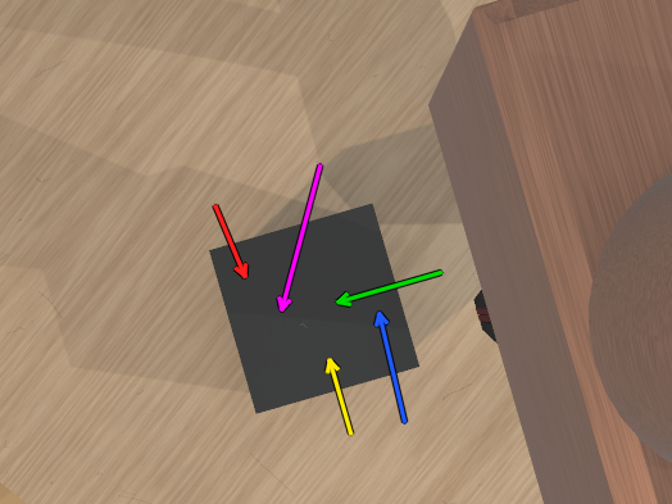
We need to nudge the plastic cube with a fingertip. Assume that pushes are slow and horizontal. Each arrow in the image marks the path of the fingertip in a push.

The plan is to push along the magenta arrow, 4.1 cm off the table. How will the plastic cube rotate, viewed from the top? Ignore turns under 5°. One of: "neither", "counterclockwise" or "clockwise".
counterclockwise

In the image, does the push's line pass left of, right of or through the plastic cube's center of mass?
Left of it

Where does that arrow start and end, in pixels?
From (320, 165) to (281, 309)
